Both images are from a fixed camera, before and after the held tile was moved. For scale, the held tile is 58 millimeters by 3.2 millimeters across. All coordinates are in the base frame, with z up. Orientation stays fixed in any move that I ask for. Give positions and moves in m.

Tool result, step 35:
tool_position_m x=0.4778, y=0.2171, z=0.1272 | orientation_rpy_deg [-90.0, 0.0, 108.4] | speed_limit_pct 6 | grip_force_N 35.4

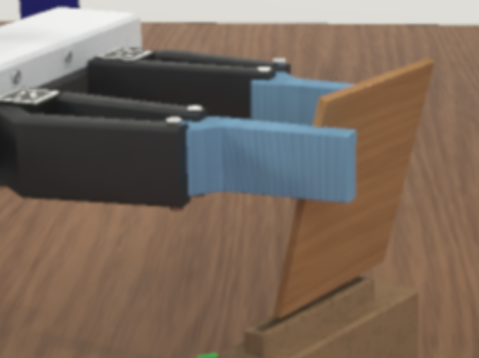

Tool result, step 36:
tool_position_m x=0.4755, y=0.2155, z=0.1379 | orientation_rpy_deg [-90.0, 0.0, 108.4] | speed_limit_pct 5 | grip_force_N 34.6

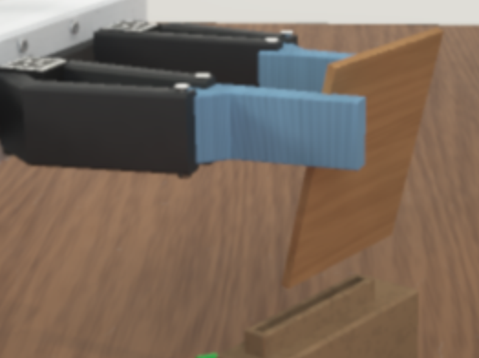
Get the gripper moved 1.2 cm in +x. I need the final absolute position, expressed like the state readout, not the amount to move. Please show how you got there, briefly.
Now at x=0.4755, y=0.2155, z=0.1379
Move by x=0.0120, y=0.0000, z=0.0000
x: 0.4755 + 0.0120 = 0.4875
y: 0.2155 + 0.0000 = 0.2155
z: 0.1379 + 0.0000 = 0.1379
Final answer: x=0.4875, y=0.2155, z=0.1379
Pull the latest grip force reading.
34.6 N
